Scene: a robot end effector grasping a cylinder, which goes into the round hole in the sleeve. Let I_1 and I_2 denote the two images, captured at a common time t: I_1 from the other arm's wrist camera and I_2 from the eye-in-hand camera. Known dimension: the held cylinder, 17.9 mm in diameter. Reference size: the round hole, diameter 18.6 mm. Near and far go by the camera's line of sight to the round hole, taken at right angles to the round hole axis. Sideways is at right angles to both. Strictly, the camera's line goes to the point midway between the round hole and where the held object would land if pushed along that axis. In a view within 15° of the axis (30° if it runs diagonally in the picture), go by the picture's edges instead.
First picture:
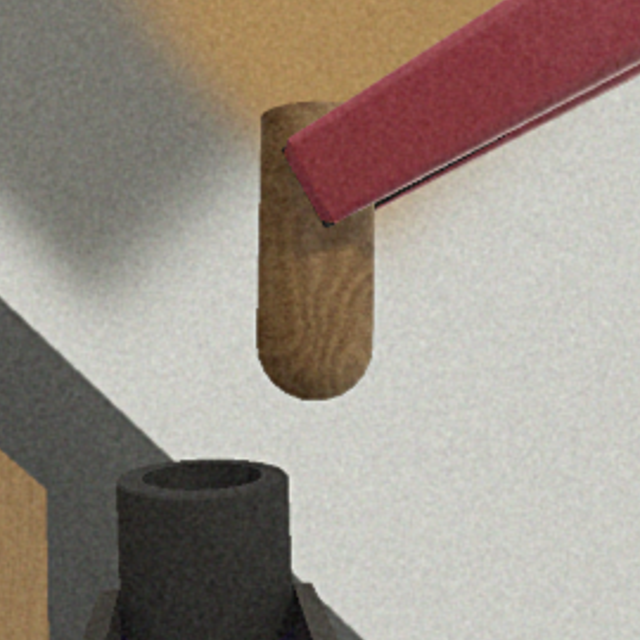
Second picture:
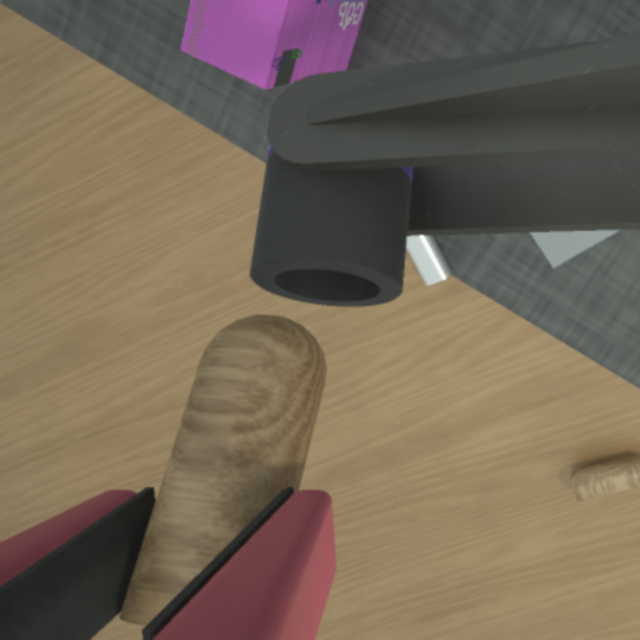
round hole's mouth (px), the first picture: (202, 475)
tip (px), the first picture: (313, 400)
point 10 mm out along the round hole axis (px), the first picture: (199, 411)
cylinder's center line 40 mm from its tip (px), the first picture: (317, 142)
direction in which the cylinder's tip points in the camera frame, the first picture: [-0.03, 0.99, -0.10]
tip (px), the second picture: (279, 318)
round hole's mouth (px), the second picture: (328, 286)
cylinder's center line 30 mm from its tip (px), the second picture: (224, 516)
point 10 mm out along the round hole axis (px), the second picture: (322, 338)
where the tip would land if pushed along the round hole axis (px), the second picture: (288, 251)
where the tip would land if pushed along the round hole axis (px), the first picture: (316, 475)

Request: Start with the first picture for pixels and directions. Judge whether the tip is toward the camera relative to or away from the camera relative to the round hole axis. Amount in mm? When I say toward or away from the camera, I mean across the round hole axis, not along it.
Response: toward, 1.4 mm

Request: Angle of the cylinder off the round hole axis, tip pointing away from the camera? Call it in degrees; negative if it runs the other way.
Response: -6

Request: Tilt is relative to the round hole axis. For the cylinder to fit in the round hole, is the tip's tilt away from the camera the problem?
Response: No

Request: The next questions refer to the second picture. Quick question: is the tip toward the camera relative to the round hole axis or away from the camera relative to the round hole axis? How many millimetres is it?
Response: toward, 16.0 mm

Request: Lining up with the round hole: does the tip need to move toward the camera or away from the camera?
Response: away
